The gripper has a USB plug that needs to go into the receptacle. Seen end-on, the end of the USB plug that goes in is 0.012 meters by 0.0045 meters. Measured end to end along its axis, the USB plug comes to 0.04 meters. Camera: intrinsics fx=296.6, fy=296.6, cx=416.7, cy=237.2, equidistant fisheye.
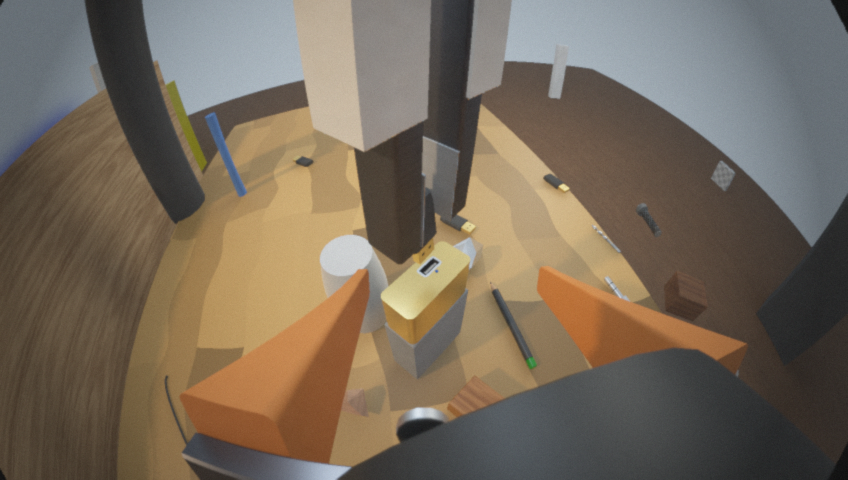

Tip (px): [424, 254]
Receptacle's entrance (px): [429, 266]
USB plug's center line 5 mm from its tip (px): [423, 249]
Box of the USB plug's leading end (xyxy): [413, 245, 434, 265]
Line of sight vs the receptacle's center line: 38.3°
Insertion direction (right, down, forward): [0.03, 0.69, 0.72]
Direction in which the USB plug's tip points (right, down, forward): [0.12, 0.62, 0.78]
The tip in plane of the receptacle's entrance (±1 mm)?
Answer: No
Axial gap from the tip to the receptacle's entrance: 18.5 mm
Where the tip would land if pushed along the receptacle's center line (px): [424, 276]
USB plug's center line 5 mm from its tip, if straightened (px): [423, 248]
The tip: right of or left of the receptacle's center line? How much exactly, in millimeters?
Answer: Left, 2.7 mm
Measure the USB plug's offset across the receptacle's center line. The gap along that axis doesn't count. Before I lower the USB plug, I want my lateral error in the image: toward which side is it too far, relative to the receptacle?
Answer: The left.
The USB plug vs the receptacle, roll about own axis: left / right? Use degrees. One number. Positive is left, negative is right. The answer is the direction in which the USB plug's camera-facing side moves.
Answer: -1.6
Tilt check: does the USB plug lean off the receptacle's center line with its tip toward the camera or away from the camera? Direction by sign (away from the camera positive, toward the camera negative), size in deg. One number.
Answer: +5.5
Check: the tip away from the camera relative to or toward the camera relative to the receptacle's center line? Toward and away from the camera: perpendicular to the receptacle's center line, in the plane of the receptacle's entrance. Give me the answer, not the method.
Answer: Toward
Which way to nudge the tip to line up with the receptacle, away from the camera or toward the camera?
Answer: Away
